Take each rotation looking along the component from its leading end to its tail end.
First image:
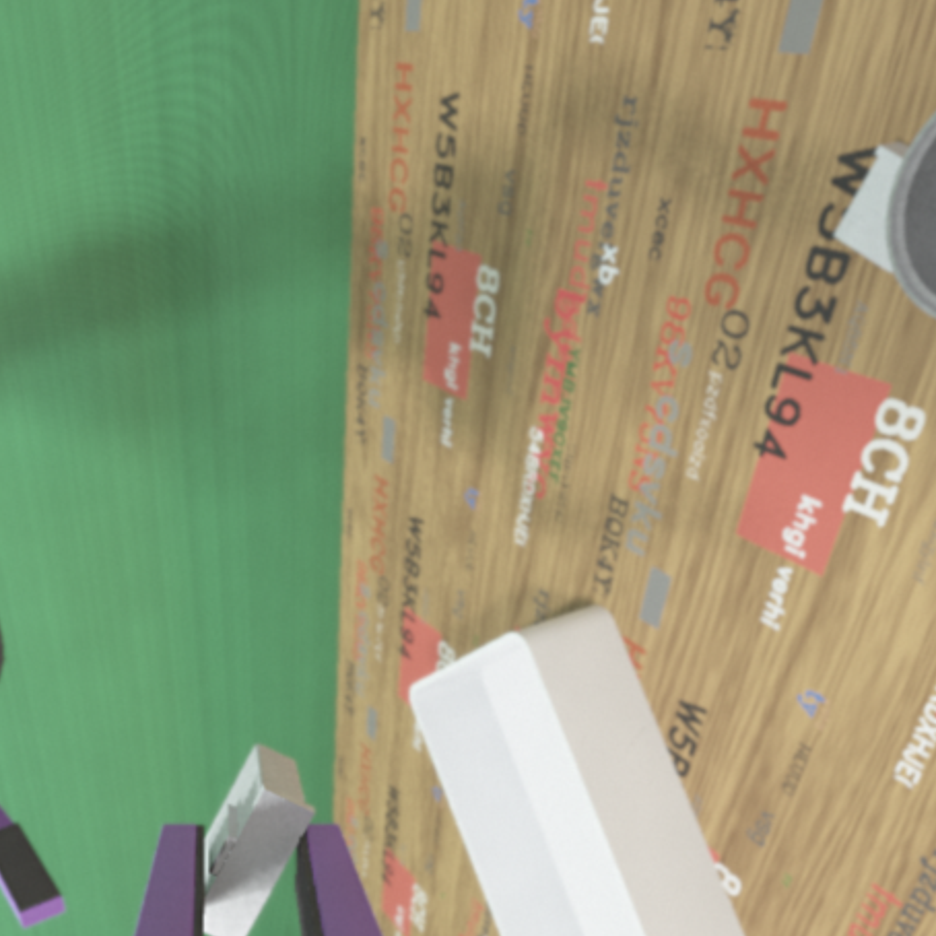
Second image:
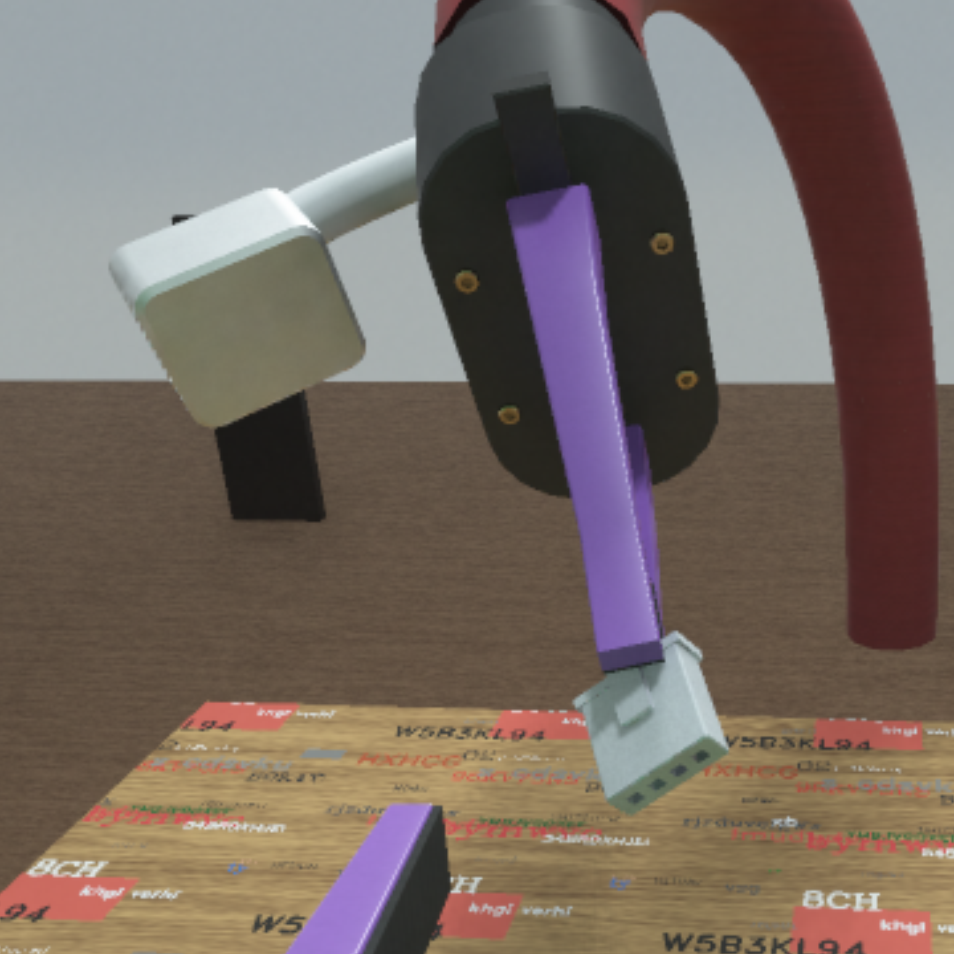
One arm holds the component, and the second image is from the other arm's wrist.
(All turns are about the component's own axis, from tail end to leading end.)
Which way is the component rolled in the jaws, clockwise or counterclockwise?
Counterclockwise
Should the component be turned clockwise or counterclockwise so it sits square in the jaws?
Clockwise
